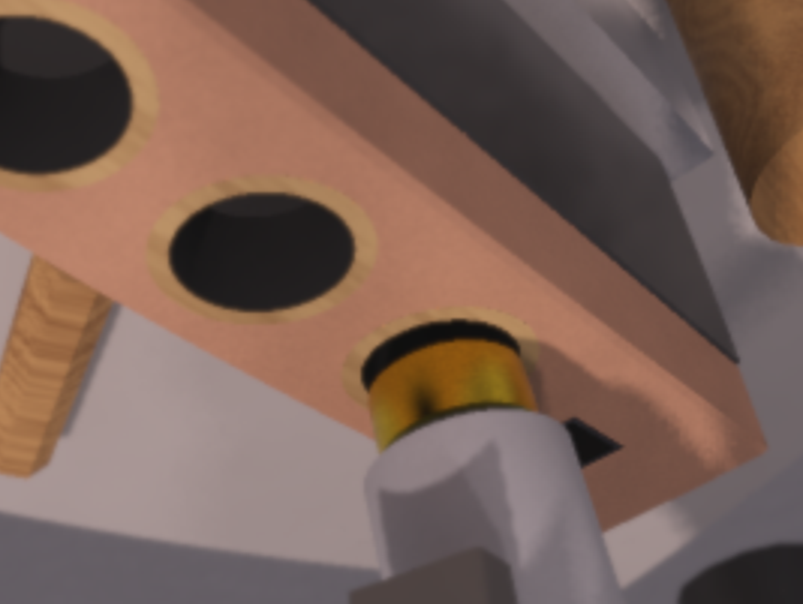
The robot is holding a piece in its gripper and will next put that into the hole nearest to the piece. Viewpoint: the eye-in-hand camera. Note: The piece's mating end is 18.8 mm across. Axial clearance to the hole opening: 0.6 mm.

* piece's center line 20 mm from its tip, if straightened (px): [469, 519]
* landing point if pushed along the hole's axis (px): [441, 367]
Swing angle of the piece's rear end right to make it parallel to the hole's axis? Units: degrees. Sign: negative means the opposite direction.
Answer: -3
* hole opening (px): [441, 367]
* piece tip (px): [442, 371]
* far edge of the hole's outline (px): [448, 408]
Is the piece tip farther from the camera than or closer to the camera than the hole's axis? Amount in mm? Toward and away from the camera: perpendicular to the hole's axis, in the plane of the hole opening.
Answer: 0.0 mm
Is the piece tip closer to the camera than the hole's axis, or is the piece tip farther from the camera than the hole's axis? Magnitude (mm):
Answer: 0.0 mm
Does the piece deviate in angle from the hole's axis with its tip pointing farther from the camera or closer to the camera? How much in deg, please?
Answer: farther, 1 degree
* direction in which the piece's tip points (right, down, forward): [-0.17, -0.61, 0.77]
